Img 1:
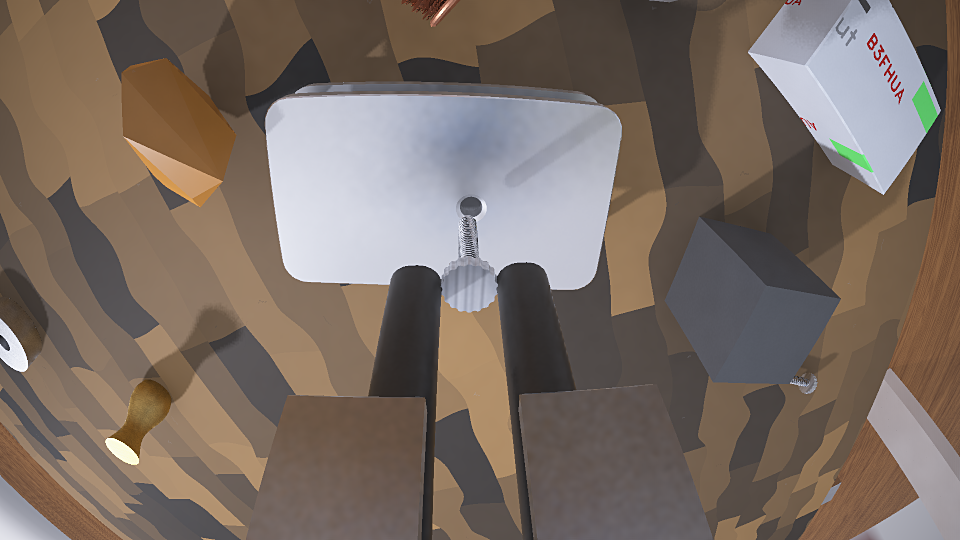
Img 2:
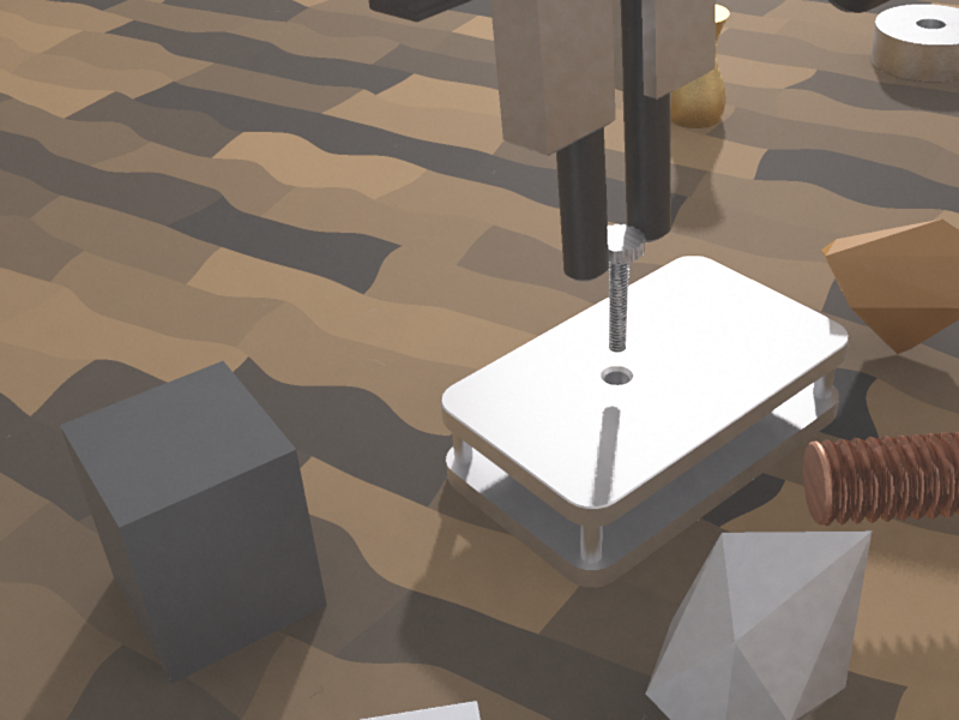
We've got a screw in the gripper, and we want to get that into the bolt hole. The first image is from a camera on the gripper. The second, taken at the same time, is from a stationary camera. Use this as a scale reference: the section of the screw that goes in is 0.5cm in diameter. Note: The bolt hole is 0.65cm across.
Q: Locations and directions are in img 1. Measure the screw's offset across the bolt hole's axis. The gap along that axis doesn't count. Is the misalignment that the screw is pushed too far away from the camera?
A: Yes

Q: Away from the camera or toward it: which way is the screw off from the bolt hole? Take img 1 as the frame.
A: away

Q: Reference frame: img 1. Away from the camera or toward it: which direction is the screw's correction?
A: Toward the camera.

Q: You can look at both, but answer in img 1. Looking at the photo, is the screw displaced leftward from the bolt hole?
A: Yes

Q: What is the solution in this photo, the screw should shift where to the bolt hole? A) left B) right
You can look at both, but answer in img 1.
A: B
